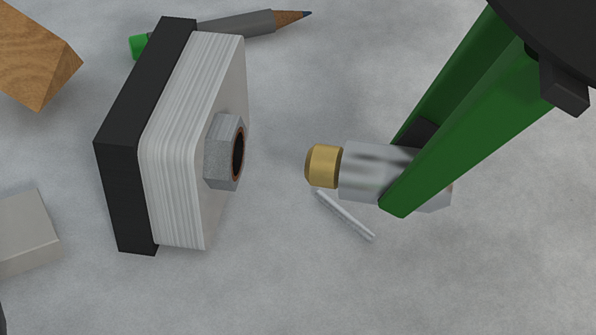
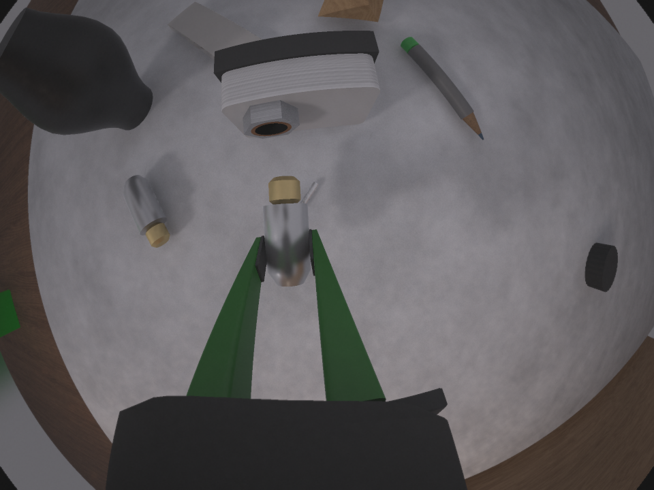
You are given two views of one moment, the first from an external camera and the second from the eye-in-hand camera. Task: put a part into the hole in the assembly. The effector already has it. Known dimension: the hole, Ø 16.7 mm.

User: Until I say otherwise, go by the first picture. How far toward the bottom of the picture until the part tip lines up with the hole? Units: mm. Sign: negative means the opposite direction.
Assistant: -0.4

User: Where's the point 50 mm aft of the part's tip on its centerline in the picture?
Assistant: [442, 183]

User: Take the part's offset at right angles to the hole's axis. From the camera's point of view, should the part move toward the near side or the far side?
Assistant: Toward the near side.

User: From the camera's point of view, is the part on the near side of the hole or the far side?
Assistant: The far side.

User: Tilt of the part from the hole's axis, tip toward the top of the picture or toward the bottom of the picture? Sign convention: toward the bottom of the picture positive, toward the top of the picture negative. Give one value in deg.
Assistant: -2

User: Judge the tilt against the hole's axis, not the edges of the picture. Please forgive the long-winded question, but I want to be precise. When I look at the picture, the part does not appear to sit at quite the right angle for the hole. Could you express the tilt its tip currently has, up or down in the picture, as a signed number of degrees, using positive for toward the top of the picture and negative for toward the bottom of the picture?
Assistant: +2°

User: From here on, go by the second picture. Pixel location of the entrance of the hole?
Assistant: [271, 129]

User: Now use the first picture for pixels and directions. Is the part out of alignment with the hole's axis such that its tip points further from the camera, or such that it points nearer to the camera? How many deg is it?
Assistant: Further, 4 degrees

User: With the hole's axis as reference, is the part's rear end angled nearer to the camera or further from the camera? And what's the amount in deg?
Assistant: Nearer, 4 degrees

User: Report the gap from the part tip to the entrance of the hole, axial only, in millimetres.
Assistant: 25.8 mm

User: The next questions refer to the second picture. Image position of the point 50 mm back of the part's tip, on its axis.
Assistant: [289, 275]

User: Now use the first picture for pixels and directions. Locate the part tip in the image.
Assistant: [308, 163]

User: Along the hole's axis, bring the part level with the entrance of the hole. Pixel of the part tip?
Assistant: [240, 155]

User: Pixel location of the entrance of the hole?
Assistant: [238, 154]

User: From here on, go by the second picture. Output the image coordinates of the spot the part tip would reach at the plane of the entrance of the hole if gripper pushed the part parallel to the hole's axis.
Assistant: [278, 130]

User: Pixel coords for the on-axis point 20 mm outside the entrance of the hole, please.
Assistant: [275, 166]

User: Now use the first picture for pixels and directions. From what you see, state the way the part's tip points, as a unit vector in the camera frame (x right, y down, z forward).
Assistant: [-0.97, -0.15, 0.21]

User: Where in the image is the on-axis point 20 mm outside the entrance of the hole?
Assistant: [290, 160]

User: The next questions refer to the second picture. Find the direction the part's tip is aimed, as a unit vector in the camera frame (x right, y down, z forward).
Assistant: [-0.05, -0.99, -0.11]

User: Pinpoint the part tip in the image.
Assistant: [284, 177]
